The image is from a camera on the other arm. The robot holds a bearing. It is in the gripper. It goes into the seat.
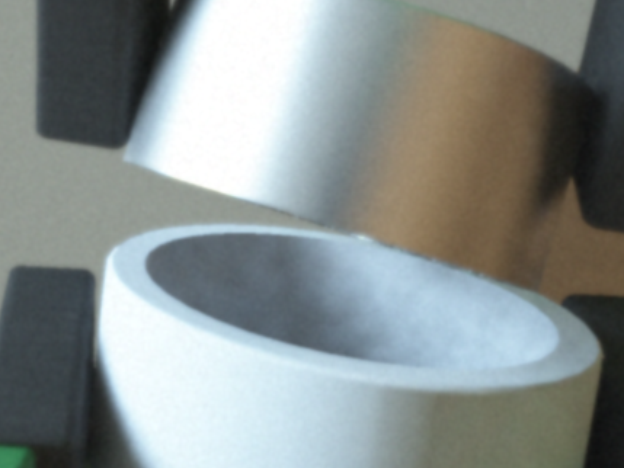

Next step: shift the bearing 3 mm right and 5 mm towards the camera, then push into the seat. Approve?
Not yet. That move goes the wrong way. Tilt the bearing's rear end 8.3° left and 13.2° towards the camera, pivoting on its leading end. Move the bearing 3 mm right and 5 mm away from the camera. Then push it straight in.
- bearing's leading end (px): (320, 224)
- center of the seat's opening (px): (343, 288)
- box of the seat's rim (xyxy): [145, 232, 558, 369]
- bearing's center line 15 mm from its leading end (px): (360, 91)
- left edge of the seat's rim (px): (148, 253)
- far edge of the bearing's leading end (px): (316, 224)
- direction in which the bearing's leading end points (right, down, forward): [-0.31, 0.95, -0.07]
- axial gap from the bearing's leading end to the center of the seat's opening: 8 mm
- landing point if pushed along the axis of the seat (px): (309, 295)
